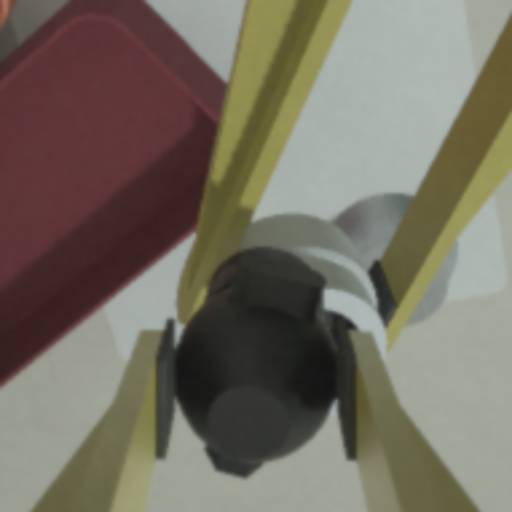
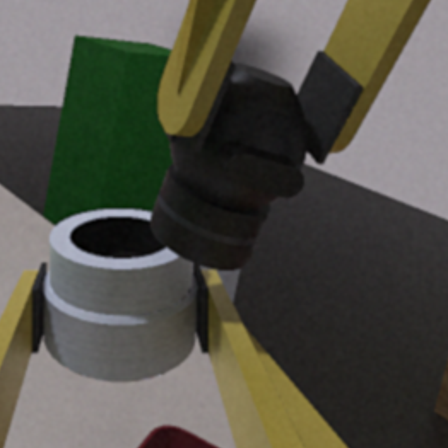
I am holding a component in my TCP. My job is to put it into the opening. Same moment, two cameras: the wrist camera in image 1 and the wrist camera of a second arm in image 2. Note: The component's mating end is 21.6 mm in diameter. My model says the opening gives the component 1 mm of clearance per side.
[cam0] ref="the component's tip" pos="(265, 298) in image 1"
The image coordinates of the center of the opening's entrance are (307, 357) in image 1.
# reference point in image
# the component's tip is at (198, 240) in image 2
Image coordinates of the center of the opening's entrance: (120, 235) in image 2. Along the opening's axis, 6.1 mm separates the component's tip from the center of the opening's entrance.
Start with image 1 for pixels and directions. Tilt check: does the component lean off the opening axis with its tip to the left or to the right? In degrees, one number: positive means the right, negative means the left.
12
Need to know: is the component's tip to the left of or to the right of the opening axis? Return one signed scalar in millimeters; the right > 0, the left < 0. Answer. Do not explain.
-4.0
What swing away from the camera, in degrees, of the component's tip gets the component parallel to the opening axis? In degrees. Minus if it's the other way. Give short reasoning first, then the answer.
Tip at (265, 298)
30 mm back along its center line: (252, 395)
If it were straight, that would be at (303, 421)
The difference has a component of 34.0 px nearer to the camera
At about 4.95 px/mm, that's 34.0 / 4.95 = 6.9 mm
Its back end leans asin(6.9 / 30) = 13° that way, so its tip points further from the camera
So: -13
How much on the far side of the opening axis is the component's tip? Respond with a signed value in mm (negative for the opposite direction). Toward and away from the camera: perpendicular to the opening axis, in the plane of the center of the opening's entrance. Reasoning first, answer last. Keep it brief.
Image 1: tip at (265, 298), opening at (307, 357)
Image 2: tip at (198, 240), opening at (120, 235)
Let g be the gap along the axis, d the offset away from image 1's camera, and s the offset to the right in image 1
s ≈ -4.0 mm
In image 1 it looks -12.0 mm out along the axis: 0.68 g + 0.73 d + 0.01 s = -12.0
In image 2 it looks -0.7 mm out along the axis: 0.92 g + 0.33 d - 0.23 s = -0.7
Solving: g = 6.2 mm, d = -22.1 mm
So: -22.1
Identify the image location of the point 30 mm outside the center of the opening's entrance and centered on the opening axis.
(348, 479)
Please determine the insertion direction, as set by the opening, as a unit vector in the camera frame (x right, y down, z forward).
[-0.18, -0.36, 0.92]
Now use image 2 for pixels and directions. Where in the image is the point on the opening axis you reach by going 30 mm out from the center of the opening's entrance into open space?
(122, 108)
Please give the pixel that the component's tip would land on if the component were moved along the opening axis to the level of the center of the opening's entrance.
(197, 268)
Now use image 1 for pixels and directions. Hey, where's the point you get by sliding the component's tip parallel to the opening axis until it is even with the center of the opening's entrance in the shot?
(259, 278)
